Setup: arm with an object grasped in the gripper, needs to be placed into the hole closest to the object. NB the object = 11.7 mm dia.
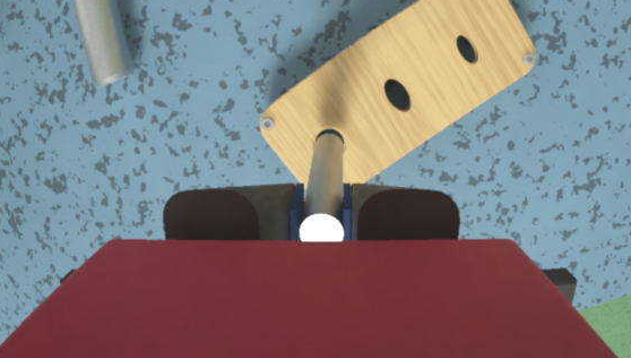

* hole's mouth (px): x=329, y=143
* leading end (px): x=328, y=147
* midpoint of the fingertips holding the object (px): x=323, y=209
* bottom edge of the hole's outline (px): x=330, y=157
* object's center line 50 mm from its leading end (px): x=323, y=207
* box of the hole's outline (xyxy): [315, 129, 344, 157]
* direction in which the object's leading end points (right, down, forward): [-0.12, -0.46, 0.88]
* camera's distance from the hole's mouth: 18.7 cm
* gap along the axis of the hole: 9.7 mm
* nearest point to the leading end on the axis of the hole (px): x=328, y=149
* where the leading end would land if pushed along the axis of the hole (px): x=329, y=141
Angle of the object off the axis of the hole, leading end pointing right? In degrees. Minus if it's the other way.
0.4
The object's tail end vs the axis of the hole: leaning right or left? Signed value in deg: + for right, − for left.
-0.4
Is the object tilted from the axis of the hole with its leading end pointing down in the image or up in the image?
up
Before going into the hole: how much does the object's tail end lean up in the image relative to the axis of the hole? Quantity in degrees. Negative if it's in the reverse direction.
-5.0
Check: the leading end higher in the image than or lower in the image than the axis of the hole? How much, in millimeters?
higher, 1.0 mm
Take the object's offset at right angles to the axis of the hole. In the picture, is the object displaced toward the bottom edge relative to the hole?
No
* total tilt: 5.0°
